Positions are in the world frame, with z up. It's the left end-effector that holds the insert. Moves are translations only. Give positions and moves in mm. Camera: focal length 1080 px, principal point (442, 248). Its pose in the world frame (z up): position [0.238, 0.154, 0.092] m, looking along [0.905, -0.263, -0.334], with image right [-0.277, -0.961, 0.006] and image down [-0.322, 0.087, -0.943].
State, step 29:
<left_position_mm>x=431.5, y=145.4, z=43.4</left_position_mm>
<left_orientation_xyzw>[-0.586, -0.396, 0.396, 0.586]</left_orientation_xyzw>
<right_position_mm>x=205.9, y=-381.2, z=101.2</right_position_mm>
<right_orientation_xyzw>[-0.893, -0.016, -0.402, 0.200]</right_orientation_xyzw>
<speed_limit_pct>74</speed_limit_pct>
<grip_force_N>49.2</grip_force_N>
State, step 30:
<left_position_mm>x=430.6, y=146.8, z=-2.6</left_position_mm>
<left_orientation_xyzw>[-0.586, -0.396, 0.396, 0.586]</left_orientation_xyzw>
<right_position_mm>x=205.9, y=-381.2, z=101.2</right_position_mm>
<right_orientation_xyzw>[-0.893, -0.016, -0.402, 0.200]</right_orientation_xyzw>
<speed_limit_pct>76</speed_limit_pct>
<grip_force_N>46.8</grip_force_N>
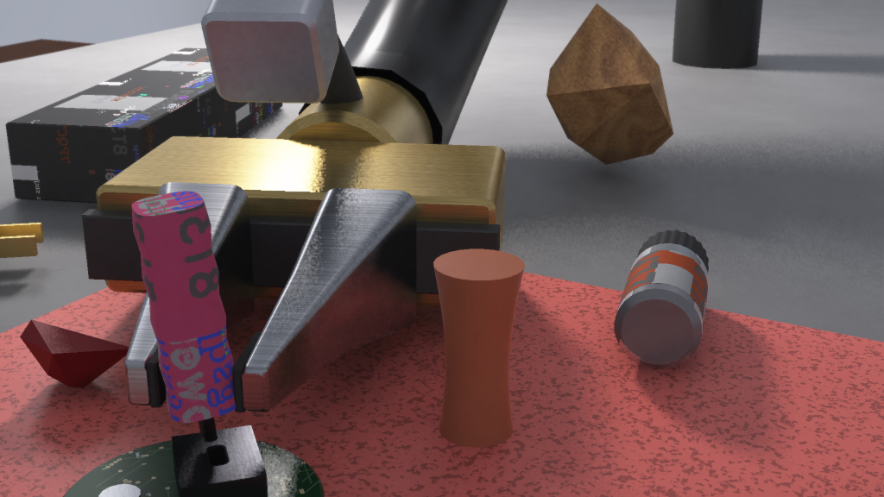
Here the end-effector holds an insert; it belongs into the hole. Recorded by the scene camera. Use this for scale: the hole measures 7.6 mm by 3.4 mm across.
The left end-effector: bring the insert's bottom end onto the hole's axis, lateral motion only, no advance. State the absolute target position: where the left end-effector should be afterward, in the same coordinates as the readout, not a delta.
x=426.8, y=145.6, z=-2.6
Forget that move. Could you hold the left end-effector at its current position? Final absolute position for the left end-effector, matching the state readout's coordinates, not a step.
x=430.6, y=146.8, z=-2.6
